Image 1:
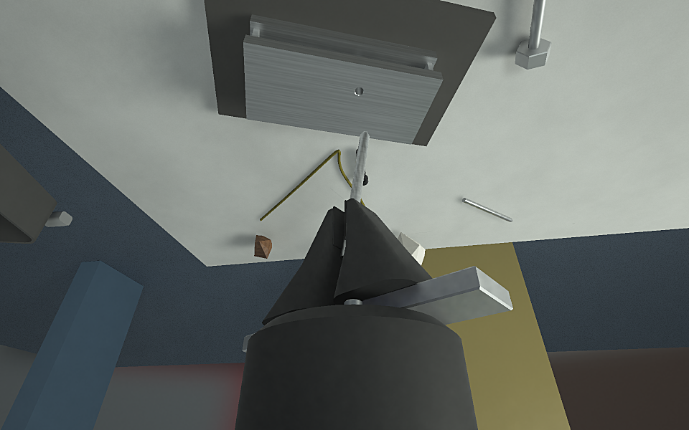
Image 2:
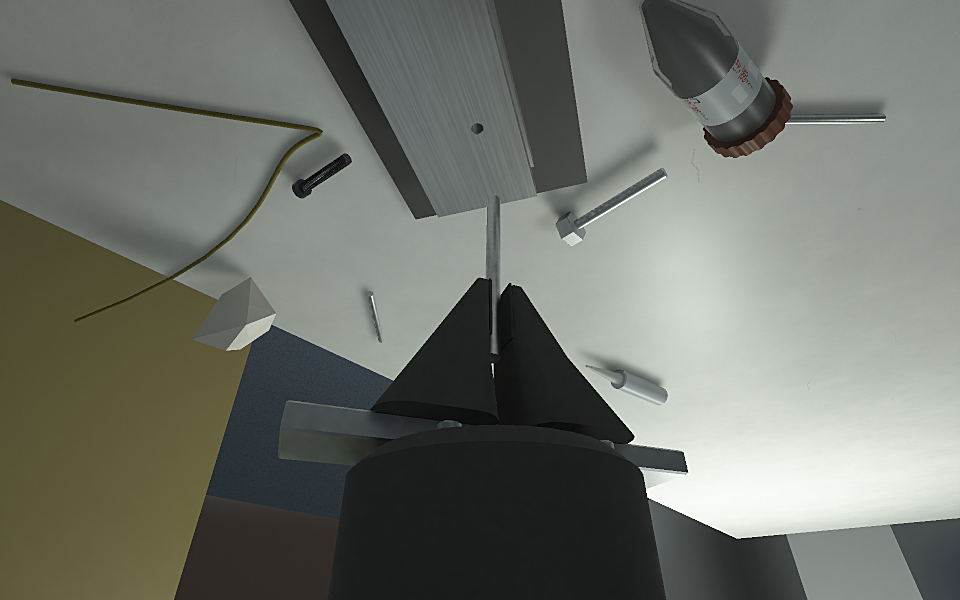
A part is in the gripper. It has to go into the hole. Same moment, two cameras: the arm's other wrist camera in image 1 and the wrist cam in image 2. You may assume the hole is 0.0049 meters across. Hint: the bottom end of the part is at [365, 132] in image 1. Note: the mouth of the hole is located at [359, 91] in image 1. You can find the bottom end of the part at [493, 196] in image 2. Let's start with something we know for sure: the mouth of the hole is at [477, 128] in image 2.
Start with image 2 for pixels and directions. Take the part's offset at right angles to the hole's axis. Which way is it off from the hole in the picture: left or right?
Right
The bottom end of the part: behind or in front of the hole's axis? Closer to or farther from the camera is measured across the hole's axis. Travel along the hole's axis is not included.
in front
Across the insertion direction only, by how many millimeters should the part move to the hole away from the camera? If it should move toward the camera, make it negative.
+0.9 mm
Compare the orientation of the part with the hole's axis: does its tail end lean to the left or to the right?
left
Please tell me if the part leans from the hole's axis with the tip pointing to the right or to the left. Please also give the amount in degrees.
right, 2°
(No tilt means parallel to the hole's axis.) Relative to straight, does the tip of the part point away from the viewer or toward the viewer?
away
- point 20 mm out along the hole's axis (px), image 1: [360, 114]
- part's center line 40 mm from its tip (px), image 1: [355, 195]
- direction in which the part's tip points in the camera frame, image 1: [0.13, -0.80, 0.59]
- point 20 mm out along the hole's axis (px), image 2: [477, 161]
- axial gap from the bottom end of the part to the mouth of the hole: 40.3 mm
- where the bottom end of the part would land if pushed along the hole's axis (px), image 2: [492, 126]
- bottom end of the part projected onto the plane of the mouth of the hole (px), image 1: [363, 82]
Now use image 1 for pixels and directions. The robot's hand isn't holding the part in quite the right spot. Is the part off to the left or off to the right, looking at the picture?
It's off to the right.
